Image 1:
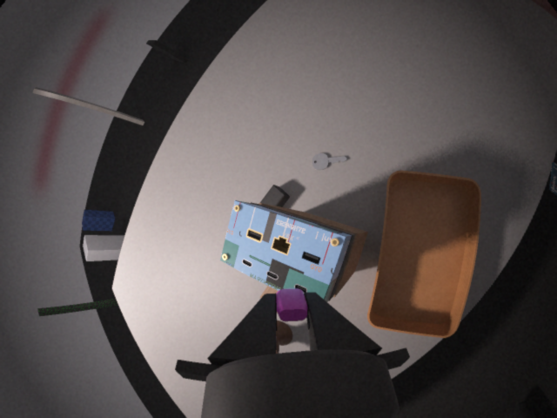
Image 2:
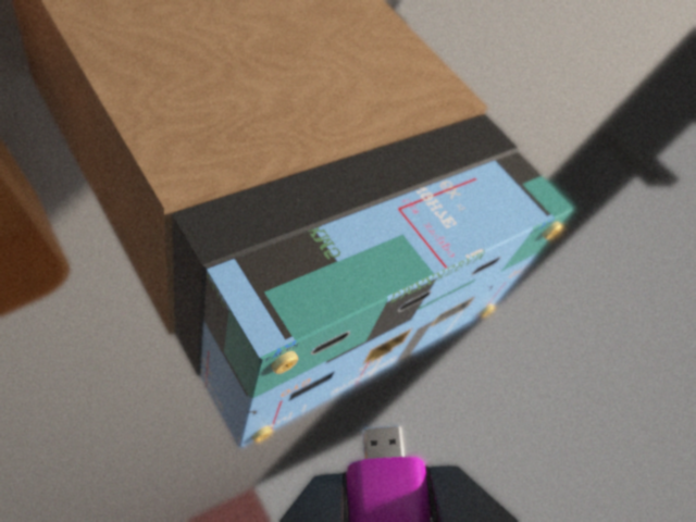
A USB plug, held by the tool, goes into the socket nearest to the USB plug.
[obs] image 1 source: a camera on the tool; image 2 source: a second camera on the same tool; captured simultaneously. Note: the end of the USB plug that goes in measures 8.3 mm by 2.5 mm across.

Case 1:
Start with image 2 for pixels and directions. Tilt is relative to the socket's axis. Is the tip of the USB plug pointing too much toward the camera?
No
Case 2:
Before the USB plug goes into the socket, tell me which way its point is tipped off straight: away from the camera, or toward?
Away
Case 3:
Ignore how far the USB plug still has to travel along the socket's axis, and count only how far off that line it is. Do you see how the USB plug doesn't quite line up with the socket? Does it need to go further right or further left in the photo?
It needs to go further right.
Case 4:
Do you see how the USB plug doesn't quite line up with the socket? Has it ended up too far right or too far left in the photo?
It's ended up too far left.
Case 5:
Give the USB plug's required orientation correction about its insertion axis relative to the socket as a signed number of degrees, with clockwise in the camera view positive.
16°
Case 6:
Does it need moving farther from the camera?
No.
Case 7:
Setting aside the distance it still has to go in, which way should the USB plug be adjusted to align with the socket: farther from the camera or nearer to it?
Nearer
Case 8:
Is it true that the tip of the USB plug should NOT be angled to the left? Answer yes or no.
no
